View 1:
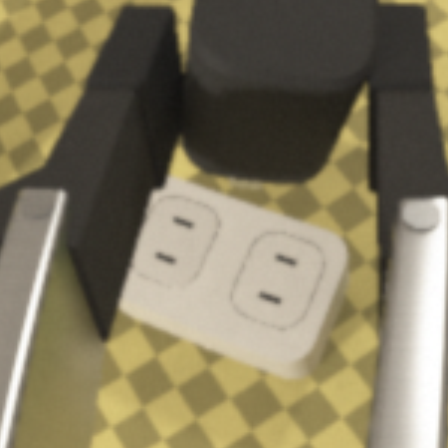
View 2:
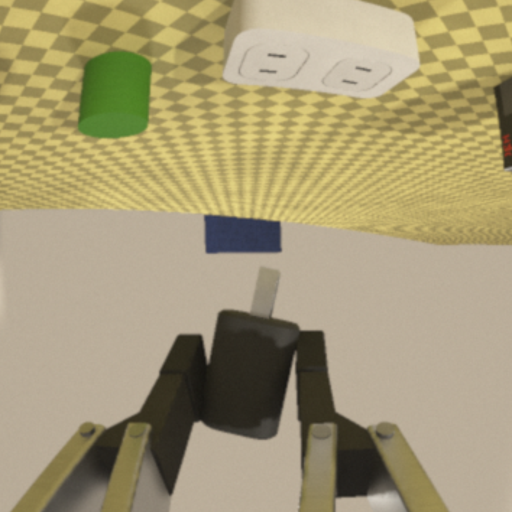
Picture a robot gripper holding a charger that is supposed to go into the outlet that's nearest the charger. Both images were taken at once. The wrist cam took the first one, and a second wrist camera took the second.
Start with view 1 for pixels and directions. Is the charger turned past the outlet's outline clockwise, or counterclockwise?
counterclockwise
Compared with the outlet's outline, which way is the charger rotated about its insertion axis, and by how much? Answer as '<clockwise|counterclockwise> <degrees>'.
counterclockwise 19
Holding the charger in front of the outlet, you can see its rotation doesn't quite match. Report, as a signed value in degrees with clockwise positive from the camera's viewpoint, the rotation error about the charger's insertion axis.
-19 degrees
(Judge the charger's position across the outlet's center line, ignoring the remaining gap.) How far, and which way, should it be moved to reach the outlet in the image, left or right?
1.3 mm left
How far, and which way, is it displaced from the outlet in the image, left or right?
1.3 mm right
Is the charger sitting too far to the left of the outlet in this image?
No
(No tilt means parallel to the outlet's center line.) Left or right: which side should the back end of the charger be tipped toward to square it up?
Left
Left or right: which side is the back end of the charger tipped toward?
Right
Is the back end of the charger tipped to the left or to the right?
right
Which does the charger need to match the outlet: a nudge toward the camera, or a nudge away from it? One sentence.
It needs a nudge away from the camera.
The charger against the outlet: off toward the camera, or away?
toward the camera
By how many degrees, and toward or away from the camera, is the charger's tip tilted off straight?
9 degrees, away from the camera.
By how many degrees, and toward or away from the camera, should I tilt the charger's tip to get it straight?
9 degrees, toward the camera.
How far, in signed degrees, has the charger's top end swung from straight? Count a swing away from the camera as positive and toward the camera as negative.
-9°
